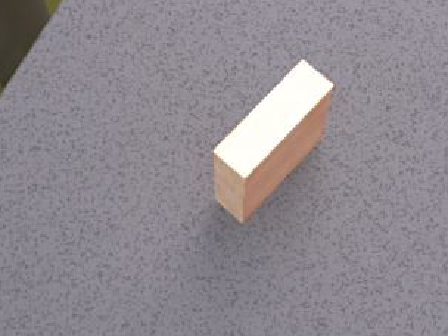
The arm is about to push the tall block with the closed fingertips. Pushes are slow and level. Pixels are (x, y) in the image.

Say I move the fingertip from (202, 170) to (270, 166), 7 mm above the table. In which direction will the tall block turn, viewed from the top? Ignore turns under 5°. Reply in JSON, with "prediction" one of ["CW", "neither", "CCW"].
{"prediction": "CCW"}
